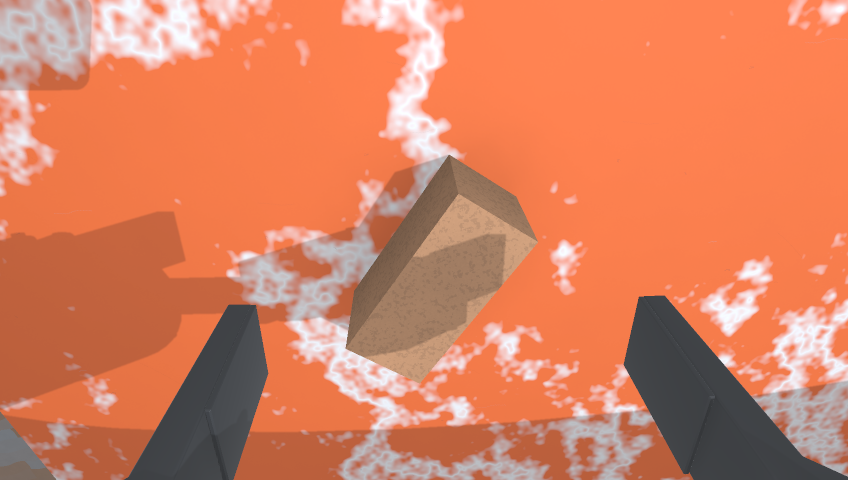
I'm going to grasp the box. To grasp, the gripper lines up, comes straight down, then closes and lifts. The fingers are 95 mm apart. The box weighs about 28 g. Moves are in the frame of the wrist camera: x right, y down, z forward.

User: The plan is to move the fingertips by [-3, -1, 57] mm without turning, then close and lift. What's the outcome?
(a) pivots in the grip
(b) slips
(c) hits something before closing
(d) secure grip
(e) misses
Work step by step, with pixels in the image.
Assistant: Open fingertips: [302, 308] and [561, 303]
Their height above the table: 47 mm
Way in: clear.
Between the pads: nothing. They close 6 mm short of it.
Answer: e
